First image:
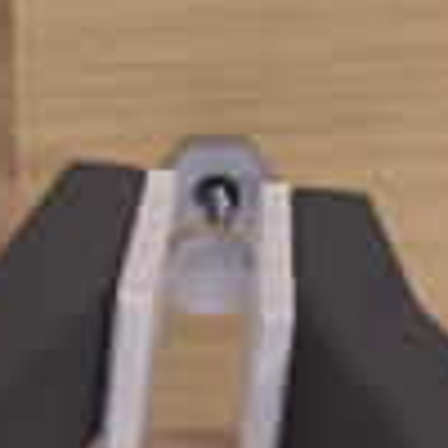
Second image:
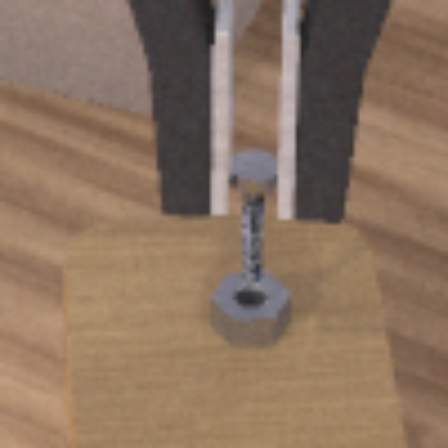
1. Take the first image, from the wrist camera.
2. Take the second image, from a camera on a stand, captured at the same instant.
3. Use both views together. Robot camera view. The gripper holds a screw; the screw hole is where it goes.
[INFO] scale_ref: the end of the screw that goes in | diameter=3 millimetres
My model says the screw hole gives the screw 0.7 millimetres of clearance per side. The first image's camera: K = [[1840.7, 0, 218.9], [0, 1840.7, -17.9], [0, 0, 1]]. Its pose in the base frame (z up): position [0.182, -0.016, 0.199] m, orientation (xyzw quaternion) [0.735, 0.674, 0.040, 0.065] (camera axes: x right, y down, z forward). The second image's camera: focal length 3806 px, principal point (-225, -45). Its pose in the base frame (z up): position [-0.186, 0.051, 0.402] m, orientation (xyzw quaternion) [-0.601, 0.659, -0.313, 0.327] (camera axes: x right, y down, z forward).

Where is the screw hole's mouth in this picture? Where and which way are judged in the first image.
(217, 200)
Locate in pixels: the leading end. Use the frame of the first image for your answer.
(216, 202)
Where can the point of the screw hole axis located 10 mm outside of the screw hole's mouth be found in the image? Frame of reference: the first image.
(213, 230)
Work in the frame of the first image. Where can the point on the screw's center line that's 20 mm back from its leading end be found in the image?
(209, 268)
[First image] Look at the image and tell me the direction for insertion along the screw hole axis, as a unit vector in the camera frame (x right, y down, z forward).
[0.03, -0.15, 0.99]
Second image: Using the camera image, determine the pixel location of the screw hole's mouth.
(251, 295)
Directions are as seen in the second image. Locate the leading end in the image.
(251, 279)
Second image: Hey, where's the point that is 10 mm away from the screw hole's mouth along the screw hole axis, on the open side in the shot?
(252, 243)
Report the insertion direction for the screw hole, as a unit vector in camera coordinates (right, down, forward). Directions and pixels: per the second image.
[0.05, 0.80, 0.59]
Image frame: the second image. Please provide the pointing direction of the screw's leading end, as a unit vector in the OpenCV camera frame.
[0.05, 0.80, 0.59]
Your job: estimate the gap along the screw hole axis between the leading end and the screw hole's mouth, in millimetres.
3.7 mm
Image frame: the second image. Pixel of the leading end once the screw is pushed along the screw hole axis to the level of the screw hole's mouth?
(250, 299)
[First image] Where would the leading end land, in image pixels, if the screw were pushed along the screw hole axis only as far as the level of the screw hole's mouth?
(217, 191)
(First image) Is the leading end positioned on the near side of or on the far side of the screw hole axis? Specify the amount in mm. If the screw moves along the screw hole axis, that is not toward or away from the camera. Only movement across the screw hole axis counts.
near side, 0.8 mm
